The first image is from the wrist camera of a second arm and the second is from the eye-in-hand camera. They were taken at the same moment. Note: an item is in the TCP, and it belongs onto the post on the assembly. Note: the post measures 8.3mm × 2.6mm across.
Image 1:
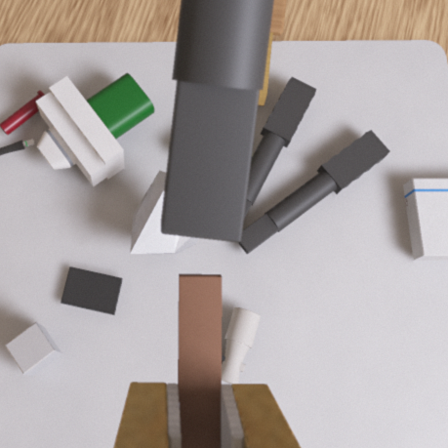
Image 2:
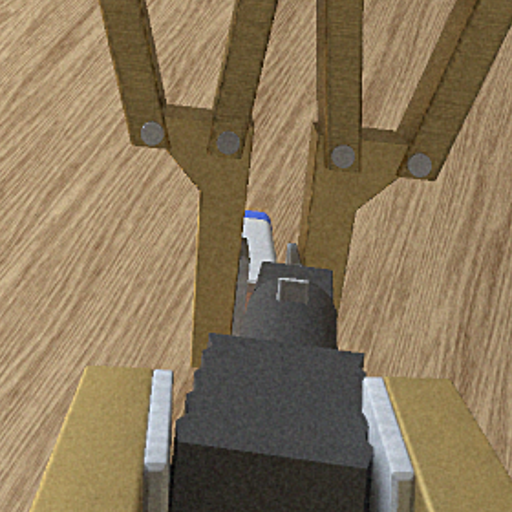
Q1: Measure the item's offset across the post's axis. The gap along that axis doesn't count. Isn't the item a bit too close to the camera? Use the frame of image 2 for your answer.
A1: Yes
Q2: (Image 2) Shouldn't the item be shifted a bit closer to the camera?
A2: No
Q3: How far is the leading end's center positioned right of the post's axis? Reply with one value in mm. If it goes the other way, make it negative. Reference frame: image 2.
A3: 8.9
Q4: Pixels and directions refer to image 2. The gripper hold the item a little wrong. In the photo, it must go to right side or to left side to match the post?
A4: Left side
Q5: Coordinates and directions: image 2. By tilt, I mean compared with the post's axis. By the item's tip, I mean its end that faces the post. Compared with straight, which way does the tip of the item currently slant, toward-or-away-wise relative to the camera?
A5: Away from the camera
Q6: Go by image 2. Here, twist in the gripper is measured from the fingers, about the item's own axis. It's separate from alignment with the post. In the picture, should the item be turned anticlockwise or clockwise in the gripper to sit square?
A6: anticlockwise
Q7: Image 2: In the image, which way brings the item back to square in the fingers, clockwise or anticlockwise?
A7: anticlockwise
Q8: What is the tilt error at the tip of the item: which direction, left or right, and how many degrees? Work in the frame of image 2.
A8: Right, 4°
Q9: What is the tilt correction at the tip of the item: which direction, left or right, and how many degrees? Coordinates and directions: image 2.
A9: Left, 4°
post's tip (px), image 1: [200, 275]
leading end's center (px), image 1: [199, 233]
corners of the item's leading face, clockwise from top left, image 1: [160, 224], [236, 232], [241, 243], [160, 234]
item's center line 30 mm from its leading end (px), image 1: [222, 42]
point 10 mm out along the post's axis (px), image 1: [200, 223]
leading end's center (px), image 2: [295, 284]
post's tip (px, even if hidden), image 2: [263, 414]
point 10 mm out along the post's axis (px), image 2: [266, 438]
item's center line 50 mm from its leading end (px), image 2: [286, 358]
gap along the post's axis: 12.3 mm
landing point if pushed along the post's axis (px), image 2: [291, 263]
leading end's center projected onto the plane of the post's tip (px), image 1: [198, 312]
